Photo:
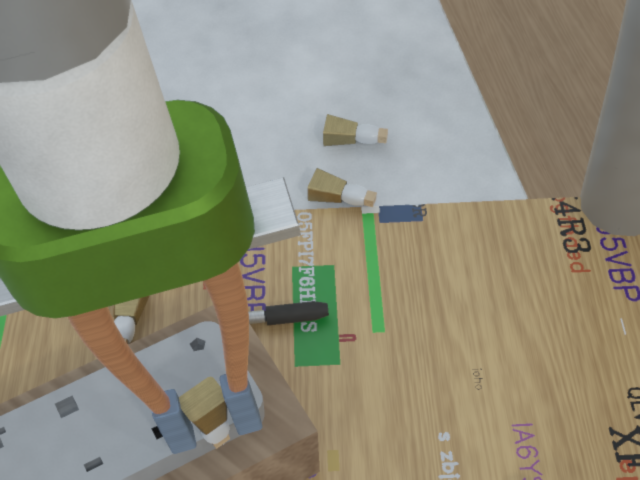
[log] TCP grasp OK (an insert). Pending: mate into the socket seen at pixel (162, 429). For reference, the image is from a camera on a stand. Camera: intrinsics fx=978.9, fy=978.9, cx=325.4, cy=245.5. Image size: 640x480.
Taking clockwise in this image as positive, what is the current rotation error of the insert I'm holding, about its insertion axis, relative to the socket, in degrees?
-7°

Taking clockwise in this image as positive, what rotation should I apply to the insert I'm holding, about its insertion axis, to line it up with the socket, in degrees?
+7°

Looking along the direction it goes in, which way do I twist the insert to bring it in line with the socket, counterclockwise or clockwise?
Twist it 7° clockwise.

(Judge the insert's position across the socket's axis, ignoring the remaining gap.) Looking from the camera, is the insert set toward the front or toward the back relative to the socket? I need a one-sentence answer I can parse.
It is set toward the front.

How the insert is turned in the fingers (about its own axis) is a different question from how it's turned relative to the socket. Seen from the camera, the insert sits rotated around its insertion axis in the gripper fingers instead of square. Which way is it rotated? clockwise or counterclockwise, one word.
counterclockwise

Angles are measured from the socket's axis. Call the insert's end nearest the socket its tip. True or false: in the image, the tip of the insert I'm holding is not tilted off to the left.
True

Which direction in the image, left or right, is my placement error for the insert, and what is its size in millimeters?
Right, 21.3 mm

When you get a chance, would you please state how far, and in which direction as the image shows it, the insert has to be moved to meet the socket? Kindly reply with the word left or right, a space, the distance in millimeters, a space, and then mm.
left 21.3 mm
